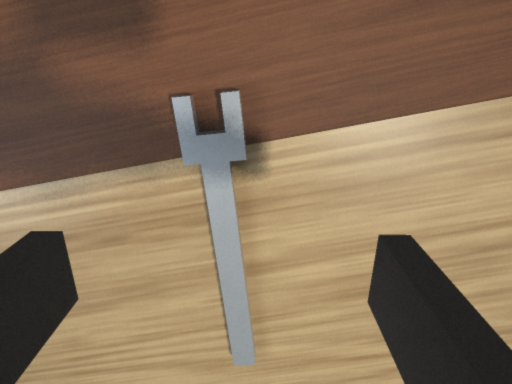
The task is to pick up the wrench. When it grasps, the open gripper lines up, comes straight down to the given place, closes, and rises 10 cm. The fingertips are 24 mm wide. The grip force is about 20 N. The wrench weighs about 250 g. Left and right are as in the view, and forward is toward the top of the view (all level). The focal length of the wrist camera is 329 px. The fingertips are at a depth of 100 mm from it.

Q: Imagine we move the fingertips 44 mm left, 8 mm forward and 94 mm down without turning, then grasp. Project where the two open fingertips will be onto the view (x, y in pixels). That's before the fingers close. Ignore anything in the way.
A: (79, 154) and (240, 156)

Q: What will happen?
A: A finger hits the wrench on the way in.

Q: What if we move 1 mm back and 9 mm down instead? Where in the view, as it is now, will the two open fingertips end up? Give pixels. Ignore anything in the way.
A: (89, 249) and (361, 252)

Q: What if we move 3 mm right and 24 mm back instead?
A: (97, 323) and (369, 326)

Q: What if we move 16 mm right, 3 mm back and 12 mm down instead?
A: (140, 249) and (403, 252)

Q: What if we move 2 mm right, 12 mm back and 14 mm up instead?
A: (64, 327) and (389, 330)

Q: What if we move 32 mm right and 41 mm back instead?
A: (189, 363) and (447, 366)

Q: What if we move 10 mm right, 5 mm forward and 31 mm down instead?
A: (138, 206) and (372, 209)

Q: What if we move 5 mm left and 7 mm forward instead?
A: (53, 243) and (357, 246)
